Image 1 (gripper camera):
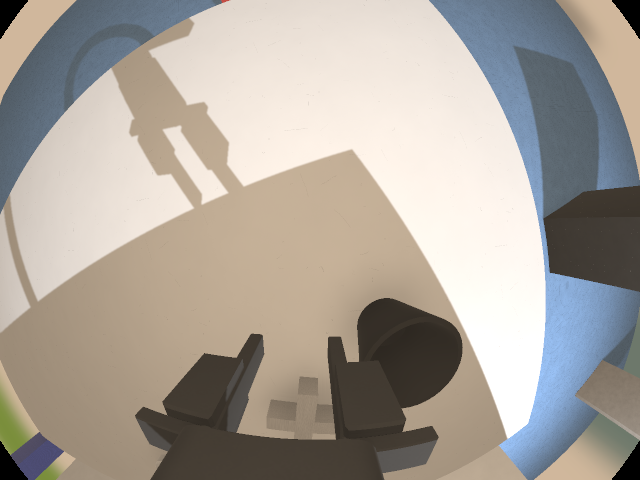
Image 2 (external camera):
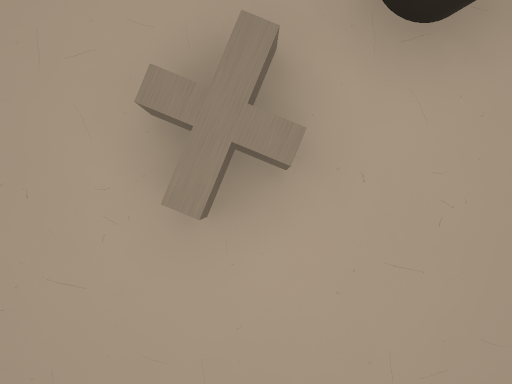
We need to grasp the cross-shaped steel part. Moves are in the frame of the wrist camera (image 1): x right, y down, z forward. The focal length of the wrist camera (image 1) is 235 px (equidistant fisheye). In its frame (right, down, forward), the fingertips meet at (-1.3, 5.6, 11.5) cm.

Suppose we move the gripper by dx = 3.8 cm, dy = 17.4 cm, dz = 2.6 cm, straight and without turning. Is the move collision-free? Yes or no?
Yes
